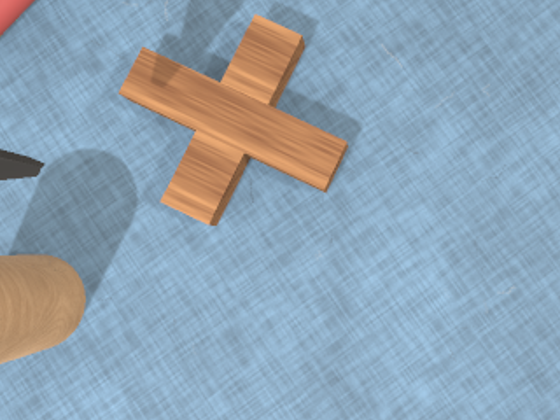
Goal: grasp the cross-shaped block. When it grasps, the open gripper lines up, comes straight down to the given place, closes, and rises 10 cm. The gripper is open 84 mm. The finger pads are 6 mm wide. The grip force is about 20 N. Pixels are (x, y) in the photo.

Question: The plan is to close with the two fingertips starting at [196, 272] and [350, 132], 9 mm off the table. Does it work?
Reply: Yes
